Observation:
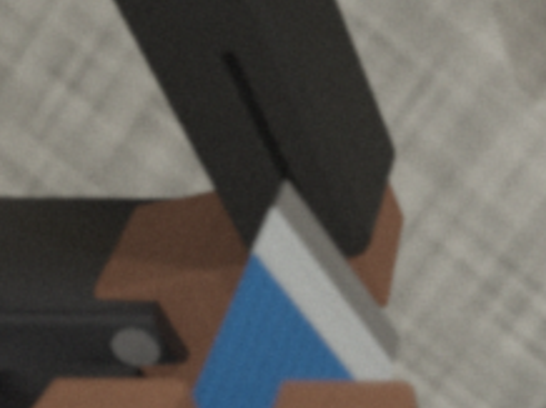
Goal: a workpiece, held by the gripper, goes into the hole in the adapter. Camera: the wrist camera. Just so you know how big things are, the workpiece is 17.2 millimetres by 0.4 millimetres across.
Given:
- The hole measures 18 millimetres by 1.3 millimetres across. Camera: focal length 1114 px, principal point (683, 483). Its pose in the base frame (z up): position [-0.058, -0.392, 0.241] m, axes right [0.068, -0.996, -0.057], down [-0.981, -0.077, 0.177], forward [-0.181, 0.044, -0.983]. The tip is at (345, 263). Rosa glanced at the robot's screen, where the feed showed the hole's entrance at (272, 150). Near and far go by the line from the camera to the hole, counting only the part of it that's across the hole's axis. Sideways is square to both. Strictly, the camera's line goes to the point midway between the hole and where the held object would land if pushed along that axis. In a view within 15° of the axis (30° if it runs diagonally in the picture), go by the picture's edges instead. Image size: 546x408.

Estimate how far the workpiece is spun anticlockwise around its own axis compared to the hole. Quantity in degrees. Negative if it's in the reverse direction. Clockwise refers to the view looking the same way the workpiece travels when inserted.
11
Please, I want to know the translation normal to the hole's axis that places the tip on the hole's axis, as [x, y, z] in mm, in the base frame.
[2.9, 7.7, 3.2]
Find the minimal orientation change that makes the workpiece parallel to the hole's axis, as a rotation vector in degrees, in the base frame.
[1, 1, 1]
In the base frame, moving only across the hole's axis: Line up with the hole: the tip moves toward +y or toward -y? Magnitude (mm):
+y, 7.7 mm
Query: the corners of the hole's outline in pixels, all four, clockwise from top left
(218, 55), (232, 53), (319, 234), (306, 236)
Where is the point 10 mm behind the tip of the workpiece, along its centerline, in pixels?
(320, 337)
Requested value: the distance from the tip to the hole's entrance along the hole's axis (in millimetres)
11.6 mm
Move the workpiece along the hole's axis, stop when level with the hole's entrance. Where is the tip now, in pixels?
(367, 192)
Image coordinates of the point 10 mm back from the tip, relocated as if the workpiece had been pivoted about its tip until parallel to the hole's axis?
(322, 336)
